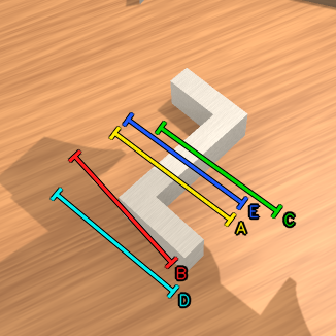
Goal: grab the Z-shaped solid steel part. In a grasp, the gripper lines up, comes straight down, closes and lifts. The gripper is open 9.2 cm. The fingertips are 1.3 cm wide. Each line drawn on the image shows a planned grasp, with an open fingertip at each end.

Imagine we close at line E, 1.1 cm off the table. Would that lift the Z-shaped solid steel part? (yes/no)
yes
